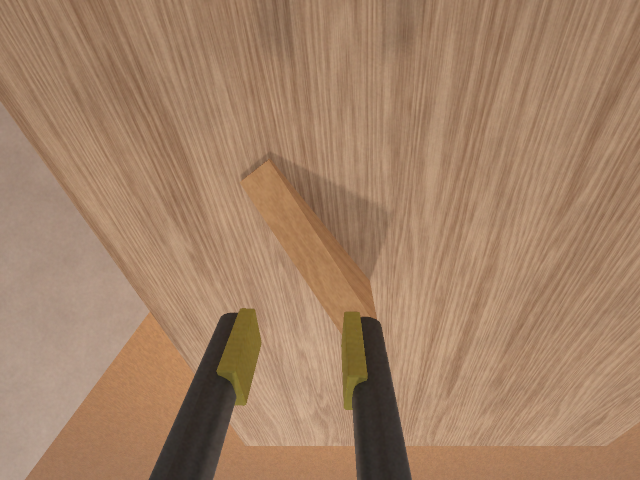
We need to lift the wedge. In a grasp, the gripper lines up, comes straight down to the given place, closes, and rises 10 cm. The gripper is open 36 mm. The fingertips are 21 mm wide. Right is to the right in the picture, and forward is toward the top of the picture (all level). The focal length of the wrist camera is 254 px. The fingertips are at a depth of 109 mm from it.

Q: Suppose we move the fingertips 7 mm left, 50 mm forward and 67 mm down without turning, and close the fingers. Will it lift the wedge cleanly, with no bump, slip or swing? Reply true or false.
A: false

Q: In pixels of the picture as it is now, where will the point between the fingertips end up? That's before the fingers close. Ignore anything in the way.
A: (296, 164)

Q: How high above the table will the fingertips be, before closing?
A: 11 mm
